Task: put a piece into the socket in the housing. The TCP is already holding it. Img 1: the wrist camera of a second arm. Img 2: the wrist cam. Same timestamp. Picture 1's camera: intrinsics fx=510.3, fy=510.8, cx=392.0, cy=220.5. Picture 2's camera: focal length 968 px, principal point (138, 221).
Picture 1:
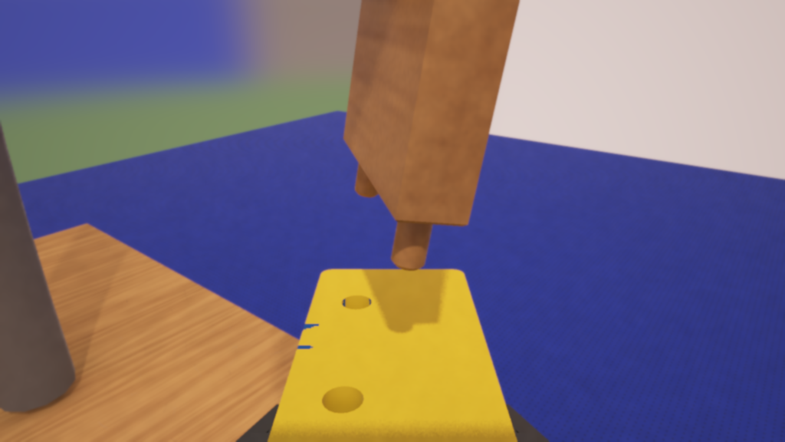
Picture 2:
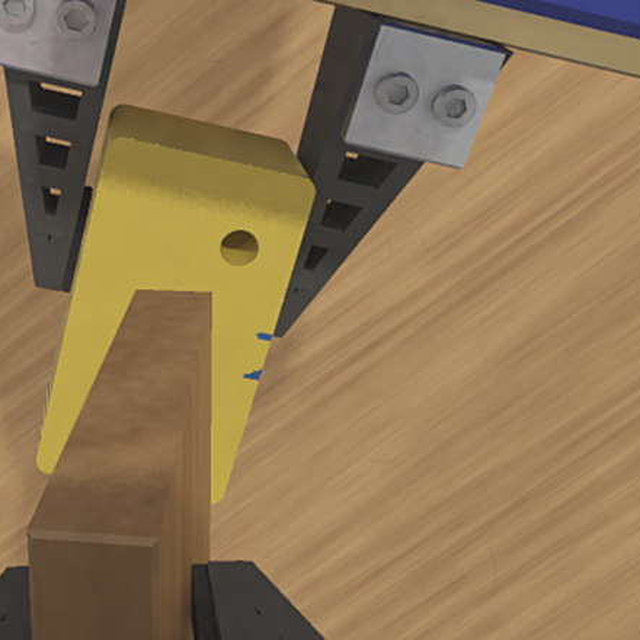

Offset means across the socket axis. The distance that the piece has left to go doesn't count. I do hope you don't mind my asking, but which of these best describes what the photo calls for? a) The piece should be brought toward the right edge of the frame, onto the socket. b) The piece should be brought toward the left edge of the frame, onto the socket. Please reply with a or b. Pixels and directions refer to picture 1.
b
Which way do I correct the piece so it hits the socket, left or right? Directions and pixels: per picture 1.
left
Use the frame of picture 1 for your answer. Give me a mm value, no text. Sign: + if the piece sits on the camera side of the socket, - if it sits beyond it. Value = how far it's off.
-2.9
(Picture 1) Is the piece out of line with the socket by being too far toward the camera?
No
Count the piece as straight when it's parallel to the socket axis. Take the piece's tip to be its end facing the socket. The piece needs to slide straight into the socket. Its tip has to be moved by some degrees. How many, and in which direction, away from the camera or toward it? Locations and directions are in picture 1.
3 degrees, toward the camera.
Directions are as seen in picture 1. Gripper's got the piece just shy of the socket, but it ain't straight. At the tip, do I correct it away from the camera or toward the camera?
Toward
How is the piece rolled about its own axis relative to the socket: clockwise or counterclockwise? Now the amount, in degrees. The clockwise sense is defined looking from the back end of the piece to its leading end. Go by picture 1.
14° counterclockwise
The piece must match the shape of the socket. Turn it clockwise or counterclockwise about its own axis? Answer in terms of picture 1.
Clockwise
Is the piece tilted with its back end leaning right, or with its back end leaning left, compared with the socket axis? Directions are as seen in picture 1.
Right
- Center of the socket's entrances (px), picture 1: (350, 342)
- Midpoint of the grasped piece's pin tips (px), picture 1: (383, 224)
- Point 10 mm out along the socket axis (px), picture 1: (349, 283)
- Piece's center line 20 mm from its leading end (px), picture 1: (407, 85)
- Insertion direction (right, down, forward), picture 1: [0.00, 0.95, 0.32]
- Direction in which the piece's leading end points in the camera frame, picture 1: [-0.16, 0.92, 0.35]
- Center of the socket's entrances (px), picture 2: (215, 334)
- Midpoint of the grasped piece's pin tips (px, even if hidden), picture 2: (181, 412)
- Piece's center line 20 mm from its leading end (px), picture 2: (161, 497)
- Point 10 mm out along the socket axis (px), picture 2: (221, 367)
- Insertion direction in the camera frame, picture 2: [-0.01, -0.32, 0.95]
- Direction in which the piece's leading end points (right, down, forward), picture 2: [0.14, -0.25, 0.96]
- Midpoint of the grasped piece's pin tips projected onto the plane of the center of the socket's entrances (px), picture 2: (174, 347)
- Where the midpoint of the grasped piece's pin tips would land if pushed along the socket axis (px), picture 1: (384, 331)
